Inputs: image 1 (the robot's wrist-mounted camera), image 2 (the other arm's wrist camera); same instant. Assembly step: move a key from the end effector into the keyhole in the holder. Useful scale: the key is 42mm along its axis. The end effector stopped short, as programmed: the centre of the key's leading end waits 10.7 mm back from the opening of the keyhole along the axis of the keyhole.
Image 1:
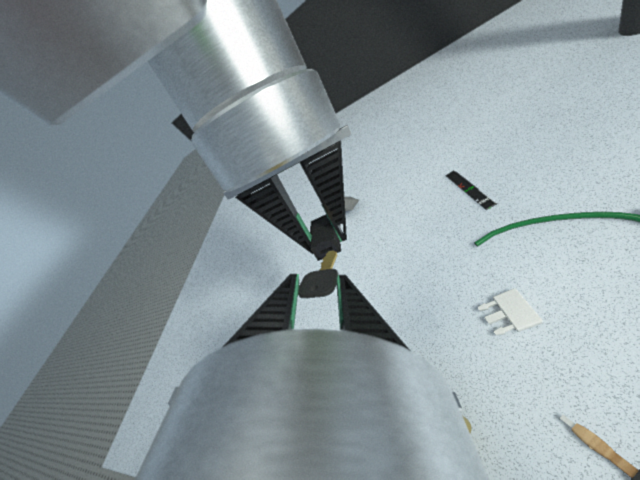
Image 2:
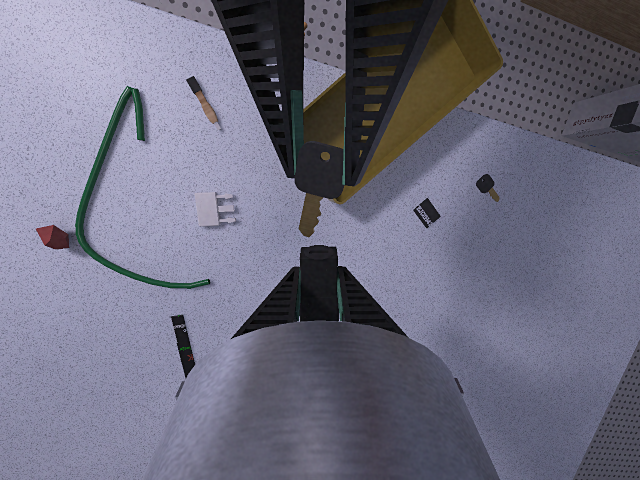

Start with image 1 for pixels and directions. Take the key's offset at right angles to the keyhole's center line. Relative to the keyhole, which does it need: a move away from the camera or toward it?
away
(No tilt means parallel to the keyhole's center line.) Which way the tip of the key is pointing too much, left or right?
It points too much to the right.
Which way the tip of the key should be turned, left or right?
It should be turned to the left.
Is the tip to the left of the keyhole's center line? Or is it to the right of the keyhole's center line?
right
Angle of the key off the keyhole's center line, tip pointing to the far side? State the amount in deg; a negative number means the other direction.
1
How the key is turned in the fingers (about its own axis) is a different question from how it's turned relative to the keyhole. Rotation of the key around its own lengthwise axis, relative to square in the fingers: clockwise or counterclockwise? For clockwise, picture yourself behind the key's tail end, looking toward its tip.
counterclockwise
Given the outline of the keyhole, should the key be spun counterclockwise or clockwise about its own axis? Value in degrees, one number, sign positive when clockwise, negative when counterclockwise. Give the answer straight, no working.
-7
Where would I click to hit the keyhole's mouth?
(326, 250)
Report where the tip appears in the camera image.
(331, 252)
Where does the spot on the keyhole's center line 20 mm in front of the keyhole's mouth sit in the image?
(326, 268)
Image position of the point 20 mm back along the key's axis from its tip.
(323, 270)
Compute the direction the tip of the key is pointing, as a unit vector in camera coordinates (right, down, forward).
[0.26, -0.48, 0.84]
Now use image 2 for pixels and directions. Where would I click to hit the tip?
(306, 235)
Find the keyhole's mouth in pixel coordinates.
(318, 251)
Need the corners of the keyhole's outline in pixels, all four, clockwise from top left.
(309, 250), (328, 250), (328, 253), (309, 253)
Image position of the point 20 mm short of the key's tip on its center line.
(315, 197)
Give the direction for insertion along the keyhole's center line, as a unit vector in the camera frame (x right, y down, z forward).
[0.01, 0.89, 0.46]
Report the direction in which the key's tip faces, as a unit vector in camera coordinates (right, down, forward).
[-0.22, 0.80, 0.56]
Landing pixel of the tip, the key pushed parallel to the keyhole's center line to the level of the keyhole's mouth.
(307, 255)
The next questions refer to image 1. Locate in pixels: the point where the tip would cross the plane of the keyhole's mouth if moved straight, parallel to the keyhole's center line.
(331, 243)
